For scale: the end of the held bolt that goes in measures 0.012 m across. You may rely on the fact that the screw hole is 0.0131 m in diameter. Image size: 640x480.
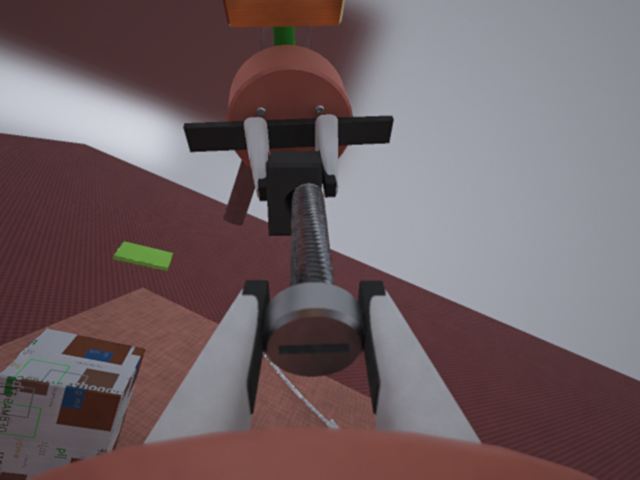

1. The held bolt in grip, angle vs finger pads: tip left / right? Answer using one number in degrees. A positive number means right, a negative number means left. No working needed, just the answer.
-2
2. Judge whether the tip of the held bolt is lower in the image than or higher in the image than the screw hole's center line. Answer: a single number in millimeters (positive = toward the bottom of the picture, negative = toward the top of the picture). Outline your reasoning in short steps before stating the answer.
Tip at (308, 197), screw hole at (298, 203)
Gap along the axis ≈ 26.3 mm
Pushed straight in, it lands at (308, 182)
Its miss has a component of 20.1 px toward the top of the picture
Scale that way ≈ 2.19 px/mm
Offset = 20.1 / 2.19 = 9.2 mm
Final answer: -9.2
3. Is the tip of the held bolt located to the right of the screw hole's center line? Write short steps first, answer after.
Tip at (308, 197), screw hole at (298, 203)
Gap along the axis ≈ 26.3 mm
Pushed straight in, it lands at (308, 182)
Its miss has a component of 9.4 px right
Scale that way ≈ 2.23 px/mm
Offset = 9.4 / 2.23 = 4.2 mm
Final answer: Yes
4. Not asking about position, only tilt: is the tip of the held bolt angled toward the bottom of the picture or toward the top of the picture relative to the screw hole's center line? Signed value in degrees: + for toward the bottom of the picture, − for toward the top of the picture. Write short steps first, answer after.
Tip at (308, 197)
50 mm back along its center line: (312, 290)
If it were straight, that would be at (309, 246)
The difference has a component of 47.1 px toward the bottom of the picture
At about 3.63 px/mm, that's 47.1 / 3.63 = 13.0 mm
Its back end leans asin(13.0 / 50) = 15° that way, so its tip points toward the top of the picture
Final answer: -15
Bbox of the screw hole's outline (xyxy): [284, 189, 313, 216]
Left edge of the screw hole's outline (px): (284, 203)
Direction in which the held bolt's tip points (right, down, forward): [-0.04, -0.56, 0.82]
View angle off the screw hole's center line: 15 degrees
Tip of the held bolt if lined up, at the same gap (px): (297, 220)
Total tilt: 15 degrees
